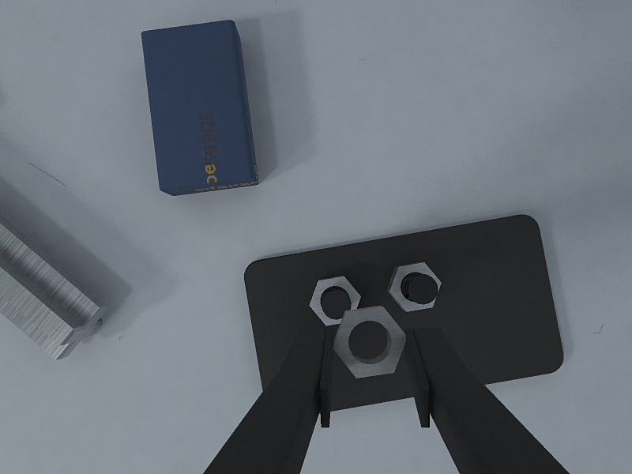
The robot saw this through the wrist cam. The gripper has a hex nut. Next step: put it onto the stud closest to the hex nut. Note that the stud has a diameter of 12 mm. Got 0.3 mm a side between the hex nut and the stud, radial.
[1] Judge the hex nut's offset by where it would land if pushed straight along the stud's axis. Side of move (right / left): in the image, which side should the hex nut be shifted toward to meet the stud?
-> Left
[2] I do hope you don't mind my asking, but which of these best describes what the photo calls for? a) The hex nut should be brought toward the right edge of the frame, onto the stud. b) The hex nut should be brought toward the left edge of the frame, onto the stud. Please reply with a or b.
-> b
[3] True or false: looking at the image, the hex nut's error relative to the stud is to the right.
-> True
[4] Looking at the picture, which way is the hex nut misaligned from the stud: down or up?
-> Down
